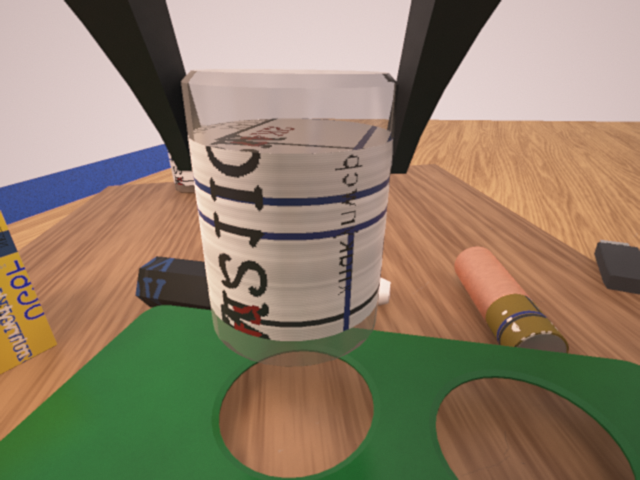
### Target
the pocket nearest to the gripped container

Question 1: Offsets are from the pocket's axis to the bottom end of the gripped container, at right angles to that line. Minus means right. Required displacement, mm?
2.0 mm
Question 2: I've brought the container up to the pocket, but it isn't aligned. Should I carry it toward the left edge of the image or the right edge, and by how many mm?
The left edge, 2.0 mm
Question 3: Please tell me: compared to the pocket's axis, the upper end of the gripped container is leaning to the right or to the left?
right
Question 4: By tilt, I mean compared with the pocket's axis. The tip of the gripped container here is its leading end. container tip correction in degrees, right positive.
3
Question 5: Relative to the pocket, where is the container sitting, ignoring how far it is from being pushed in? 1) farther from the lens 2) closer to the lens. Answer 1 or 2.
2
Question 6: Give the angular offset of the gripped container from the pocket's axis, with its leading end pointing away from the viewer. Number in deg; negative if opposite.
1
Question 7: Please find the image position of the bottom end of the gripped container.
(295, 314)
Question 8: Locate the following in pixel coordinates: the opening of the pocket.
(296, 399)
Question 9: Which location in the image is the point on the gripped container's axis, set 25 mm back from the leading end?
(294, 230)
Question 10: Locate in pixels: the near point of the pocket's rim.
(302, 474)
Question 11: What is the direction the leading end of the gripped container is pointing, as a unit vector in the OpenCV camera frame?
[-0.01, 0.90, 0.43]
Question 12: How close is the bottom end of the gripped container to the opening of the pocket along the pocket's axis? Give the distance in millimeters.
32.7 mm
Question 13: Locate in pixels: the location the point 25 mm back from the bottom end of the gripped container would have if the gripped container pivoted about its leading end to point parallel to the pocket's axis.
(288, 230)
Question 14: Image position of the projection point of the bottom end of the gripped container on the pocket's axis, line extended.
(288, 313)
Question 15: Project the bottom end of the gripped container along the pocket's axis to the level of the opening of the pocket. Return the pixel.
(303, 401)
